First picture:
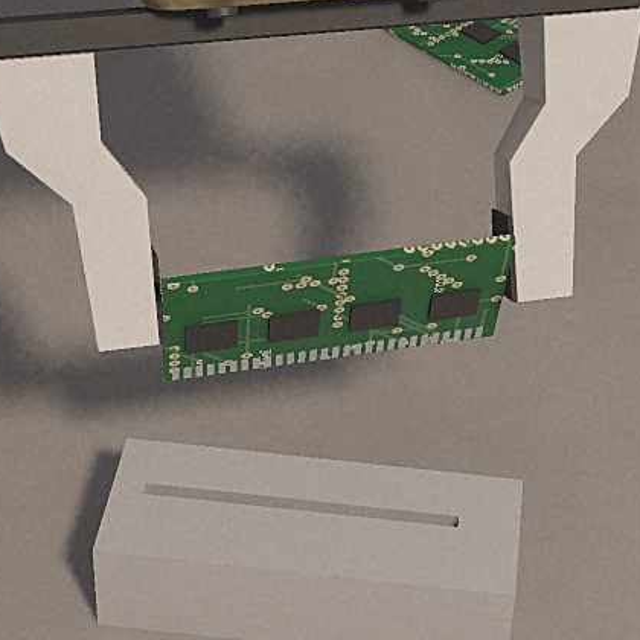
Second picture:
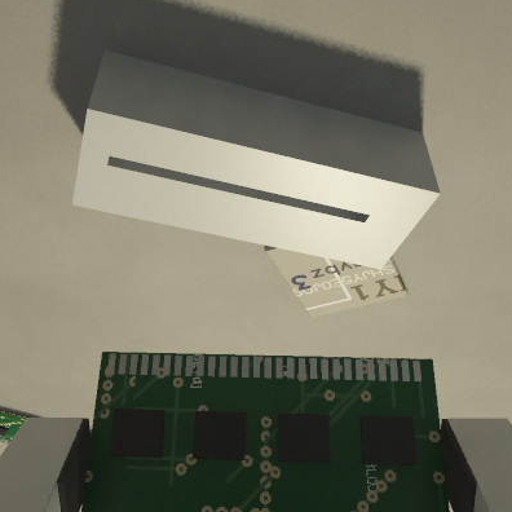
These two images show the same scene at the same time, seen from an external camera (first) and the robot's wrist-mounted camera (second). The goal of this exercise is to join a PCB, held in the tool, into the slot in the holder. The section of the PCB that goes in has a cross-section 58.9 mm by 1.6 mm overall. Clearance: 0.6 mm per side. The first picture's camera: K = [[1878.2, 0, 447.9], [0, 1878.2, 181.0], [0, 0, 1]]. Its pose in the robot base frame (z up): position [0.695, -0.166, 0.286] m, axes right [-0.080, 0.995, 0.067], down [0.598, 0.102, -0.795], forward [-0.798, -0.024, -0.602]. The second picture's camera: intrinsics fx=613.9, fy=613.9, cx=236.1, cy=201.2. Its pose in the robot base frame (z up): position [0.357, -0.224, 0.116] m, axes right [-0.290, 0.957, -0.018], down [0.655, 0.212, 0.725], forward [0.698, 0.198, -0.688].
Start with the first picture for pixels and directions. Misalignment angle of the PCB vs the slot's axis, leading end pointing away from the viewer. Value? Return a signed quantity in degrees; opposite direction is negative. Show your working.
Leading end at x=330, y=355
30 mm back along its center line: x=341, y=260
If it were straight, that would be at x=336, y=222
The difference has a component of 32.3 px toward the viewer
At about 3.82 px/mm, that's 32.3 / 3.82 = 8.5 mm
Its tail end leans asin(8.5 / 30) = 16° that way, so its leading end points away from the viewer
=> +16
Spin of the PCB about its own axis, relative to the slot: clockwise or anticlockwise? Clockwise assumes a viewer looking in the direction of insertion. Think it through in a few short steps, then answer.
Across its leading end, its midline runs from x=168, y=377 to x=486, y=333
Matched to the slot, that would run from x=170, y=331 to x=490, y=378
So it's rolled about 19° anticlockwise
=> Anticlockwise
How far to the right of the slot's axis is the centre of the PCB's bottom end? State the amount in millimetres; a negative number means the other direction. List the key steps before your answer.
Leading end at x=330, y=355, slot at x=300, y=504
Gap along the axis ≈ 39.6 mm
Pushed straight in, it lands at x=324, y=509
Its miss has a component of 24.2 px to the right
Scale that way ≈ 5.3 px/mm
Offset = 24.2 / 5.3 = 4.6 mm
=> +4.6
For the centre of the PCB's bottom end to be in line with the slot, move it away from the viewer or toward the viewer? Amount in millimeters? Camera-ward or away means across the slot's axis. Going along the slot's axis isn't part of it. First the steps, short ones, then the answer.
The first picture: leading end at x=330, y=355, slot at x=300, y=504
The second picture: leading end at x=265, y=356, slot at x=243, y=191
Let g be the gap along the axis, d the offset away from the first picture's camera, and s the offset to the right in the first picture
s ≈ 4.6 mm
In the first picture it looks 26.1 mm out along the axis: 0.68 g + 0.73 d - 0.01 s = 26.1
In the second picture it looks 29.6 mm out along the axis: 0.71 g - 0.69 d + 0.13 s = 29.6
Solving: g = 39.7 mm, d = -1.2 mm
=> Away, 1.2 mm
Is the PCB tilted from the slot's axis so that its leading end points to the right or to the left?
Left
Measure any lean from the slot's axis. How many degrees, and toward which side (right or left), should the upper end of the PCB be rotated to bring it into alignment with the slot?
2° to the left
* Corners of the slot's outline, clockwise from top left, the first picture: x=145, y=482, x=459, y=516, x=457, y=527, x=142, y=493
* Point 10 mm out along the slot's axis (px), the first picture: x=301, y=467
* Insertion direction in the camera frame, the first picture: [-0.07, 0.80, 0.60]
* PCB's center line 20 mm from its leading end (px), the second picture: x=263, y=477
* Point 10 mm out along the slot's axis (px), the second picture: x=243, y=224
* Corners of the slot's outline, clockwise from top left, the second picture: x=109, y=155, x=370, y=215, x=364, y=222, x=107, y=165
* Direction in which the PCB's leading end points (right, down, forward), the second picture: [0.03, -0.89, 0.45]
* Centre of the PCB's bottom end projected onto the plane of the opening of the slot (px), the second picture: x=262, y=197
